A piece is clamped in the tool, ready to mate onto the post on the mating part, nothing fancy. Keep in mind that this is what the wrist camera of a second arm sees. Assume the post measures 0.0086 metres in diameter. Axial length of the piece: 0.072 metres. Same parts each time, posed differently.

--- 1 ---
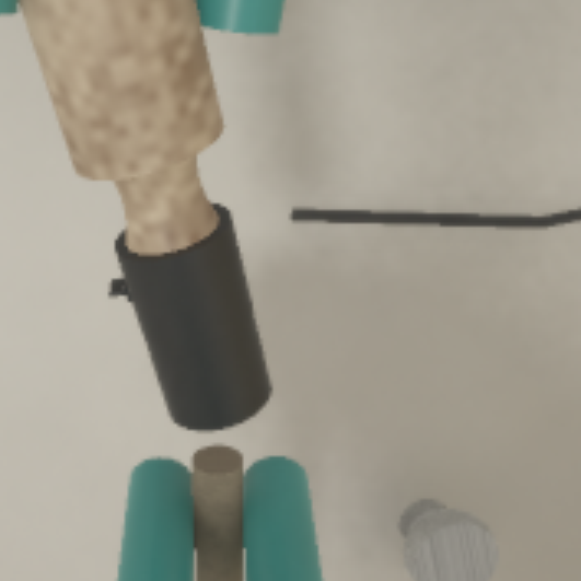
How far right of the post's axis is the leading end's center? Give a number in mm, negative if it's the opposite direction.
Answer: 0
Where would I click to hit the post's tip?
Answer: [217, 459]

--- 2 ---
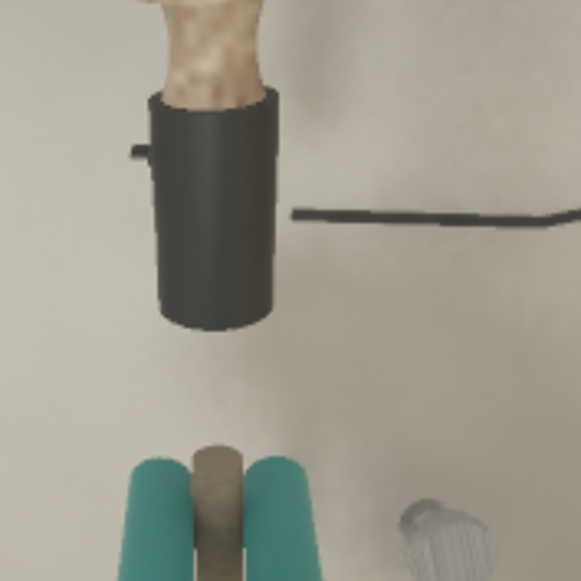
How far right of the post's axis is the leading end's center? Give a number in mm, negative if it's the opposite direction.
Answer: 0
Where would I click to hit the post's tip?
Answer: [217, 459]

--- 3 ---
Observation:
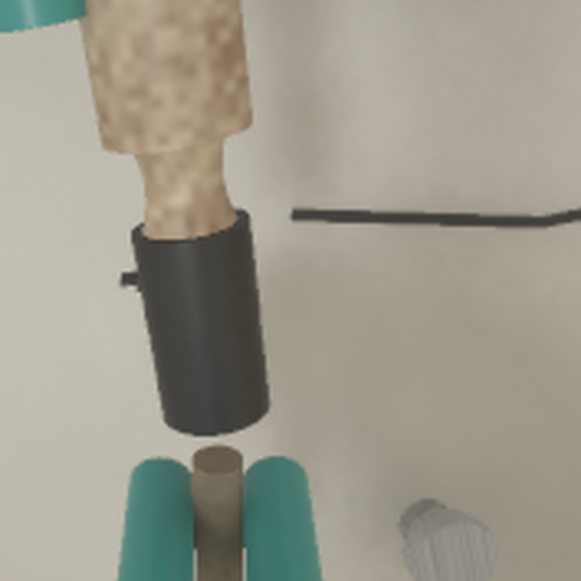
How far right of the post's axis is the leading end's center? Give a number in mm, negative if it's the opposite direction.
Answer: 0
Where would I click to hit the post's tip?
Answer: [217, 459]

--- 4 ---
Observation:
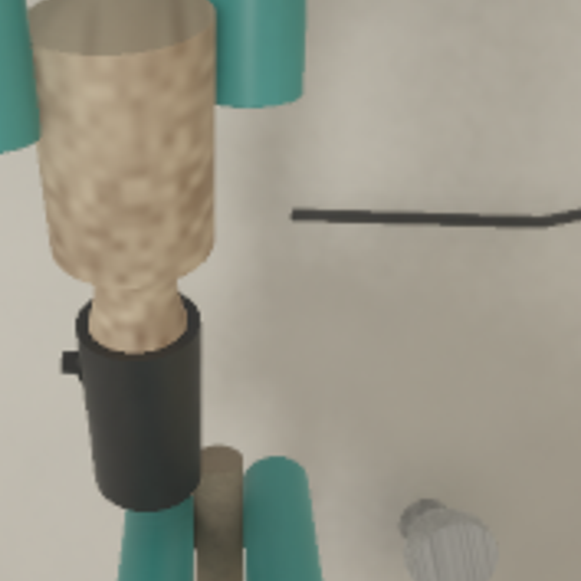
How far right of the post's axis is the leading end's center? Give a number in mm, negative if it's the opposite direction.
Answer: -11
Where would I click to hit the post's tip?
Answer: [217, 459]

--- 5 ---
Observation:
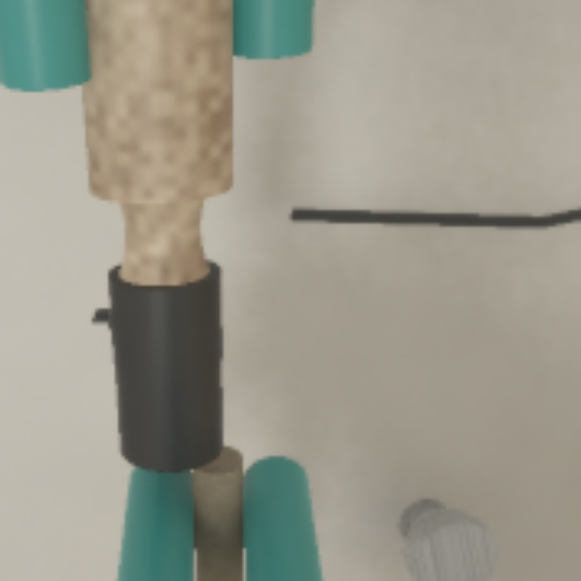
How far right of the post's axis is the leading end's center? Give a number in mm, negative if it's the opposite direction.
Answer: -8
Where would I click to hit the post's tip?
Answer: [217, 459]

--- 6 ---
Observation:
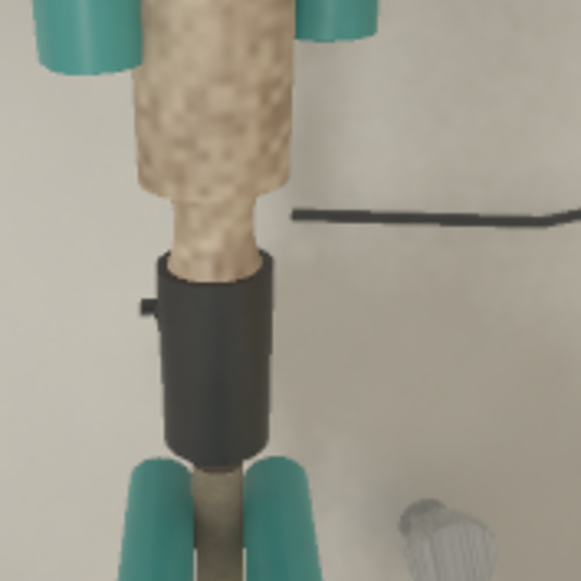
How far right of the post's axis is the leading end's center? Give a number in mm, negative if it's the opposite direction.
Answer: 0
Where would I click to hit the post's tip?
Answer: [217, 459]

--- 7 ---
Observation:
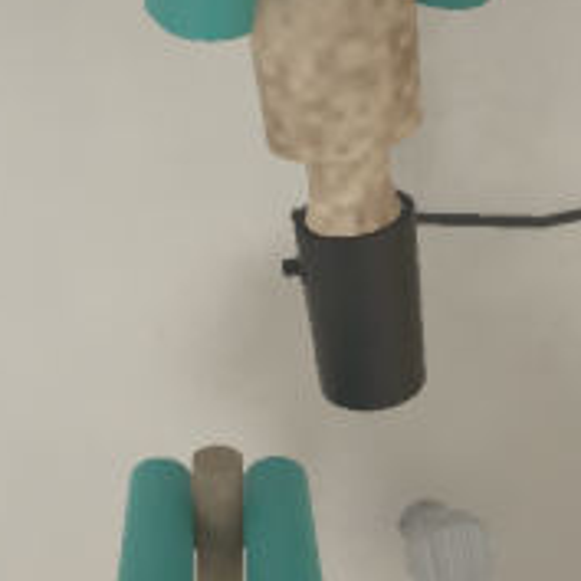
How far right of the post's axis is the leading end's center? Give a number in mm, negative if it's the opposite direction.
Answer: +25
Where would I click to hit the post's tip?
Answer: [217, 459]

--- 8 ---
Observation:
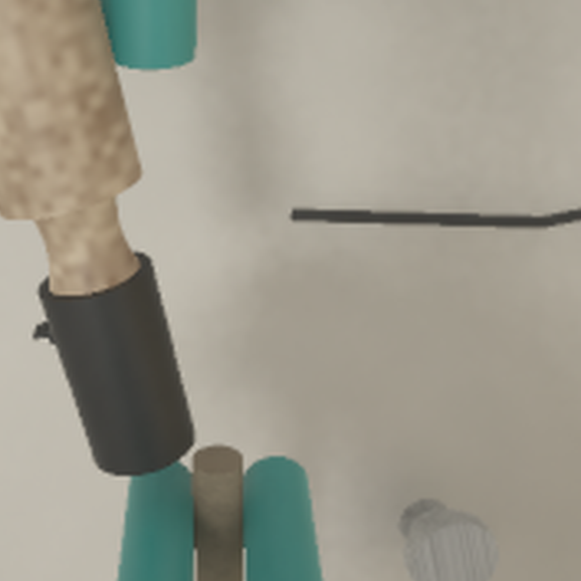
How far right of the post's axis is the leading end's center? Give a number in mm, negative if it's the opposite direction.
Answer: -12
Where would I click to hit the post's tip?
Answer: [217, 459]
